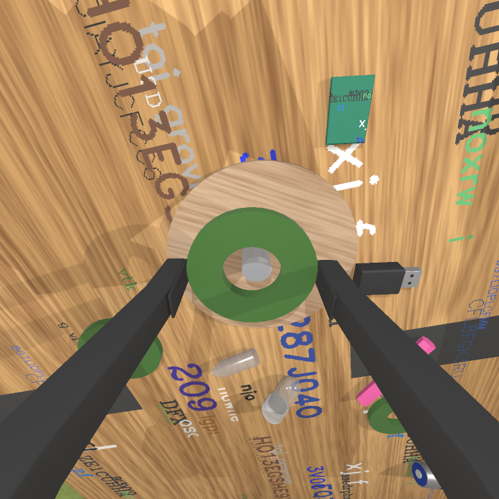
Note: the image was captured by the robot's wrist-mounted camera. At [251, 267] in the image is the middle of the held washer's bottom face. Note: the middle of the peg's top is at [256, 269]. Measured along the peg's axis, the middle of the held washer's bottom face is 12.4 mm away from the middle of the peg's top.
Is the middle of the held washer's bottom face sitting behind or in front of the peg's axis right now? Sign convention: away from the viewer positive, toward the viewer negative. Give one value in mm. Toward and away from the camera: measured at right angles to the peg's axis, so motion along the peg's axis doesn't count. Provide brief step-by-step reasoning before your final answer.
Leading end at [251, 267], peg at [256, 269]
Gap along the axis ≈ 12.4 mm
Pushed straight on, it lands at [251, 253]
Its miss has a component of 16.2 px toward the viewer
Scale that way ≈ 1.71 px/mm
Offset = 16.2 / 1.71 = 9.5 mm
Final answer: -9.5
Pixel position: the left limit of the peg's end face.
[241, 270]
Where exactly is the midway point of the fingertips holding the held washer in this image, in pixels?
[251, 269]
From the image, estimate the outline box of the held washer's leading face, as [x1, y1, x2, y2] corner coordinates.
[189, 207, 314, 314]
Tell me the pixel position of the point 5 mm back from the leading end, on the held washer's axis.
[251, 273]
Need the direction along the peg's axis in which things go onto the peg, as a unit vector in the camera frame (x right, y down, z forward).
[-0.02, -0.47, 0.88]
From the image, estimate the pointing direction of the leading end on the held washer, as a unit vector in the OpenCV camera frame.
[0.01, -0.47, 0.88]
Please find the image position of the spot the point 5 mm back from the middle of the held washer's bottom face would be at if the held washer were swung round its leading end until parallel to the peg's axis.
[252, 273]
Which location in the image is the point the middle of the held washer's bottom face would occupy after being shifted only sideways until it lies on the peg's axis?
[257, 283]
